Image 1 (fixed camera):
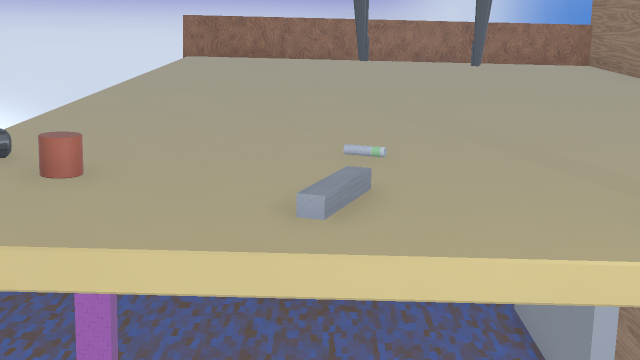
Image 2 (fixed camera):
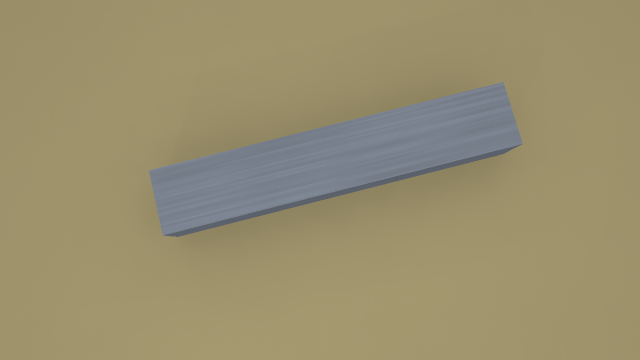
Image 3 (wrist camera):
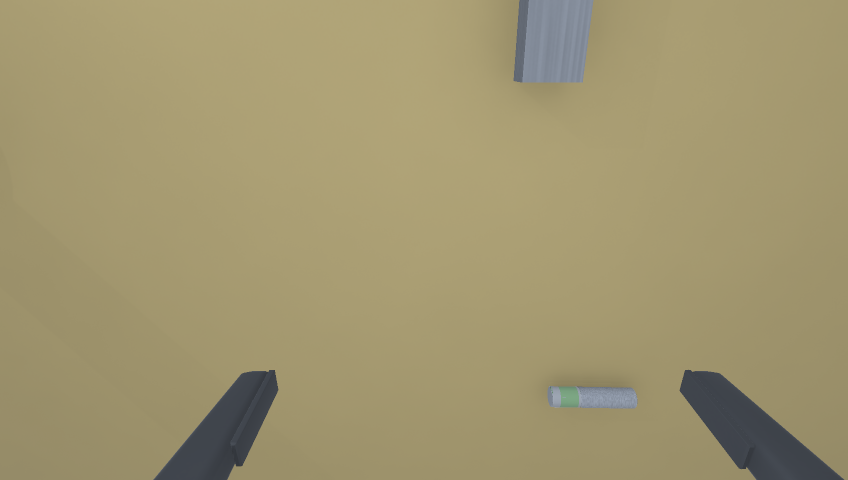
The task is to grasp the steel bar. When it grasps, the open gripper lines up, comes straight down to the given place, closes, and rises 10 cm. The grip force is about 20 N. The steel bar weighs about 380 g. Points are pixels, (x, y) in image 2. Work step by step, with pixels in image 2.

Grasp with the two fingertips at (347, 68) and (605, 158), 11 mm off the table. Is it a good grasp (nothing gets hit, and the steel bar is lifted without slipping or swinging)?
Way in: clear.
The fingers overlap it by 7 mm from their tips.
They meet a corner or a slope.
That's too steep for friction to hold.
Answer: No.
